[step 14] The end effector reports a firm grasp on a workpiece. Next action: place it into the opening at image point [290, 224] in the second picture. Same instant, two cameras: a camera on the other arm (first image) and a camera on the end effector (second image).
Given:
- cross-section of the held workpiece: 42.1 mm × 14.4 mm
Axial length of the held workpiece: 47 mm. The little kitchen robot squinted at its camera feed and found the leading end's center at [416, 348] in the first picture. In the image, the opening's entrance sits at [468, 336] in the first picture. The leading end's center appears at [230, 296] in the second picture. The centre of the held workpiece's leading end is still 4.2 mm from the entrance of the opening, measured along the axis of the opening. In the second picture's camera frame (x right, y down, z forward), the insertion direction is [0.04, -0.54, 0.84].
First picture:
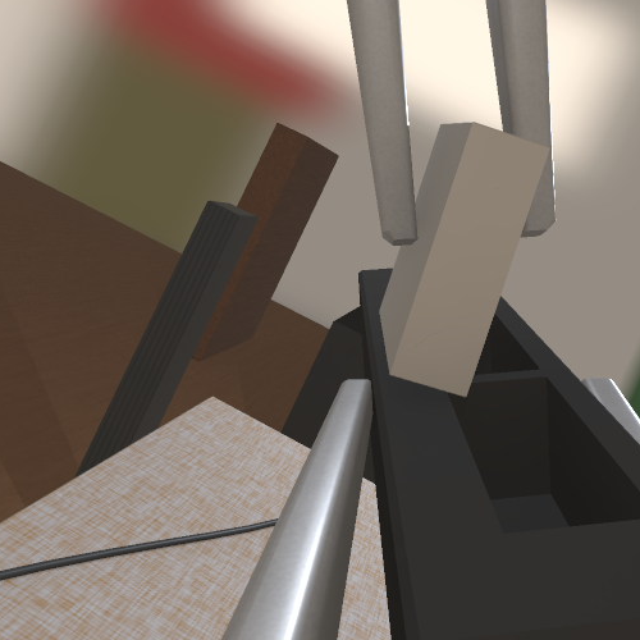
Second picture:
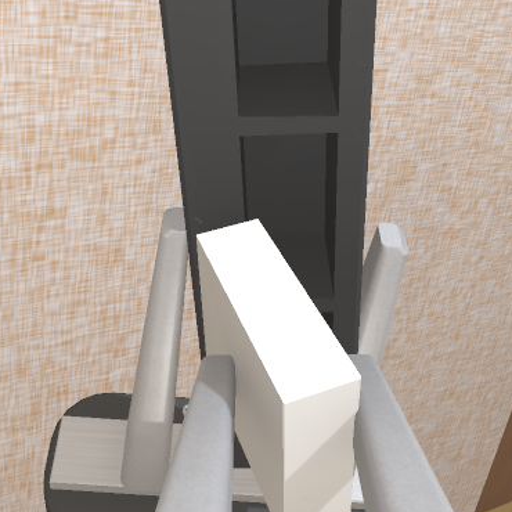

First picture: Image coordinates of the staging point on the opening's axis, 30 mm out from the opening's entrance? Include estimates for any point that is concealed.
[462, 210]
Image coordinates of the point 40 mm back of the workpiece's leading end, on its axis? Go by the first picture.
[476, 166]
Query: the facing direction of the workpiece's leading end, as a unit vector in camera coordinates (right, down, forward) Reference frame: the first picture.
[-0.31, 0.95, 0.05]
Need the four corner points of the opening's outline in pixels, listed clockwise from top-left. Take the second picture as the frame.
[239, 136], [338, 132], [333, 300], [249, 301]
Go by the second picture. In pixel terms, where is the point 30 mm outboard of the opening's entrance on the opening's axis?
[298, 325]
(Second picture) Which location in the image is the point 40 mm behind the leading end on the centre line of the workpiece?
[303, 435]
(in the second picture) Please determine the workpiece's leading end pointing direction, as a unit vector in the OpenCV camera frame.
[-0.32, -0.49, 0.81]
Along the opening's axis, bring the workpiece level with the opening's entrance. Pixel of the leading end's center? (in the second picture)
[231, 283]
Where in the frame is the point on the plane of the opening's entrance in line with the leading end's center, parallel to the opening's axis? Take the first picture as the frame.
[417, 368]
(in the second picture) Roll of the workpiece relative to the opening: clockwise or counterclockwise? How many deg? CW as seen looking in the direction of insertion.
Clockwise, 1°
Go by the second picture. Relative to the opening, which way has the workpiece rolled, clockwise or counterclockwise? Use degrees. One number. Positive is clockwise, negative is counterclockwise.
1
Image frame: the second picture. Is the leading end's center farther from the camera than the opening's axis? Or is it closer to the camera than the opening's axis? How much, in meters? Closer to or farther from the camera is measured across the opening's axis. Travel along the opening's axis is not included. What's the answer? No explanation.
Farther, 0.0180 m
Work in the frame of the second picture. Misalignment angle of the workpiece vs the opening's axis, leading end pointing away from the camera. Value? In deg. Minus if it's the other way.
1
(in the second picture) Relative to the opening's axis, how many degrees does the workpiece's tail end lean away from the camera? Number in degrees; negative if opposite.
-1
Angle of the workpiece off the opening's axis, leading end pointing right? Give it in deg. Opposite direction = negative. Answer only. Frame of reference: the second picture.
-21
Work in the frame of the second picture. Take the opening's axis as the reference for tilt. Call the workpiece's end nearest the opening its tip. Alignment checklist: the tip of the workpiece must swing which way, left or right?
right
